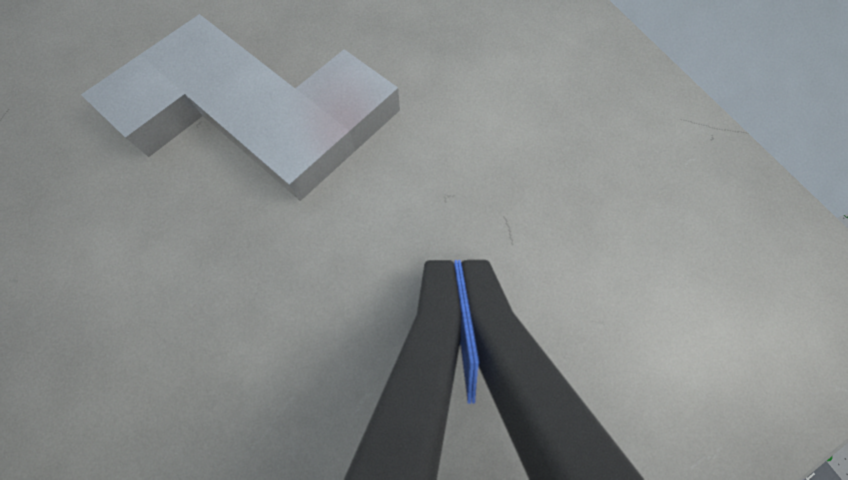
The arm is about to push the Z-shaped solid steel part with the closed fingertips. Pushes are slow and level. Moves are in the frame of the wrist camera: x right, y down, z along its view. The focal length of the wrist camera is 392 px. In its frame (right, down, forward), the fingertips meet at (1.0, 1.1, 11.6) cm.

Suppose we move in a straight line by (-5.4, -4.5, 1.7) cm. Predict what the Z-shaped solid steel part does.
It slides along with almost no turn.

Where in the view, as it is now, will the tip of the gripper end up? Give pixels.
(292, 140)

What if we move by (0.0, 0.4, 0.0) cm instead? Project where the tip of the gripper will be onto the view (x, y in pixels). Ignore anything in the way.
(456, 291)
